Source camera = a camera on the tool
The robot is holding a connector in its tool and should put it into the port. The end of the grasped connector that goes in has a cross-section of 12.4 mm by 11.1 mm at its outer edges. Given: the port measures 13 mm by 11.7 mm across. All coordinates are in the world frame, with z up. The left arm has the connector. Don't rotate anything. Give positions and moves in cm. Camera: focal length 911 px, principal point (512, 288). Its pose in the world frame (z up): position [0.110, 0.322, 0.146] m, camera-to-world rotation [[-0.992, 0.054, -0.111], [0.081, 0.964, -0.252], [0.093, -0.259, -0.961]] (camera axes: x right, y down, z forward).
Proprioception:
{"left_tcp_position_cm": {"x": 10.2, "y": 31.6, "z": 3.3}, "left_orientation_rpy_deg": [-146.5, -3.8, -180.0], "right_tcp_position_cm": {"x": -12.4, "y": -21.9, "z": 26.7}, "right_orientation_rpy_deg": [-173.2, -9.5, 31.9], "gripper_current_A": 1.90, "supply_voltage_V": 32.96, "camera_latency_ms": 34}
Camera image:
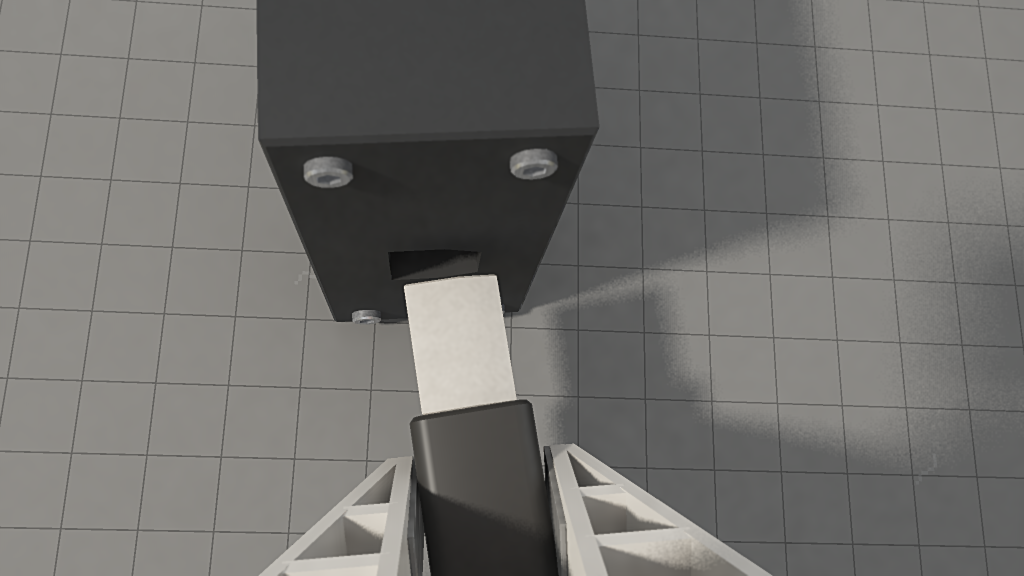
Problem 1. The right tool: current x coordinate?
-12.4
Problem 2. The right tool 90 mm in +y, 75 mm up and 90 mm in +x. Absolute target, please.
{"x": -3.4, "y": -12.9, "z": 34.2}
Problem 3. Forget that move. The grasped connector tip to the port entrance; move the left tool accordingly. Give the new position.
{"x": 10.4, "y": 31.1, "z": 2.8}
